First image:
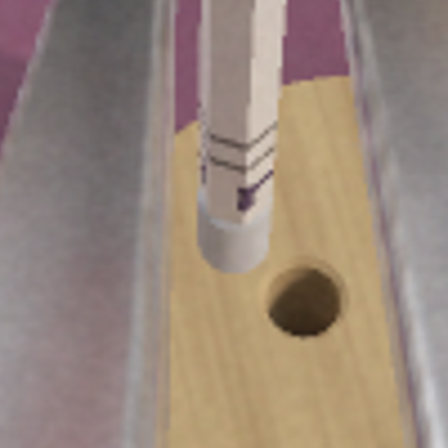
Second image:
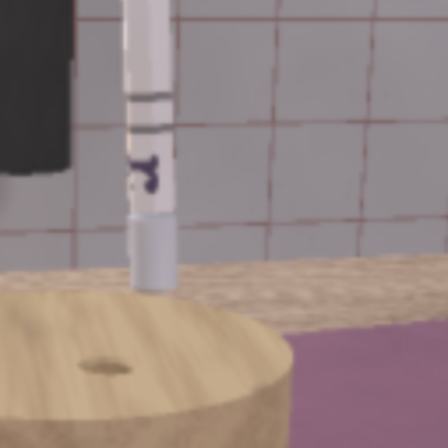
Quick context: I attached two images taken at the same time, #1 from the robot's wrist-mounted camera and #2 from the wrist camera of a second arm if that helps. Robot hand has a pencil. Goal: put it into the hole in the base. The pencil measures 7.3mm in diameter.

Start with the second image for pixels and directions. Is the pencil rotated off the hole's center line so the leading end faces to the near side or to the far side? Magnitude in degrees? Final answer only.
4° to the near side
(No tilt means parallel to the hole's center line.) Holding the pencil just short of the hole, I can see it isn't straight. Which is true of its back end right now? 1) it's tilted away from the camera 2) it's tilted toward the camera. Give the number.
1
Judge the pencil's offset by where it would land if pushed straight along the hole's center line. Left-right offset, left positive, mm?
-6.8 mm
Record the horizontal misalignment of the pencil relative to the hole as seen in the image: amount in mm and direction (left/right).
6.8 mm right
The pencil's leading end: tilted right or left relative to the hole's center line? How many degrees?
3° right
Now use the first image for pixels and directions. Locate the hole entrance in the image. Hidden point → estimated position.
[302, 297]
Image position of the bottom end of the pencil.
[233, 243]
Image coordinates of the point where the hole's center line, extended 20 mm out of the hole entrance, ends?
[298, 206]
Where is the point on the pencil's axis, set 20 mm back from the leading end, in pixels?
[236, 156]
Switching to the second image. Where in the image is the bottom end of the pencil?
[155, 291]
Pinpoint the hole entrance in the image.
[109, 365]
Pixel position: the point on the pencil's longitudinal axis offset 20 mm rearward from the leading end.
[150, 158]
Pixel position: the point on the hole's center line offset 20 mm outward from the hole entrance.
[110, 238]
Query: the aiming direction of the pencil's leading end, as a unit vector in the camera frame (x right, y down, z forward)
[0.03, 0.97, 0.26]
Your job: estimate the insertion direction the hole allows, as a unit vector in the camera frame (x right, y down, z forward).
[-0.02, 0.94, 0.33]
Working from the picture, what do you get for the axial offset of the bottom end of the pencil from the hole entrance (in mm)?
12.1
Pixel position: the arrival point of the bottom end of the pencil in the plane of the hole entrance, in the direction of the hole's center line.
[153, 367]
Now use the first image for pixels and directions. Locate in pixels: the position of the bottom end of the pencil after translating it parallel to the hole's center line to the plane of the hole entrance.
[238, 297]
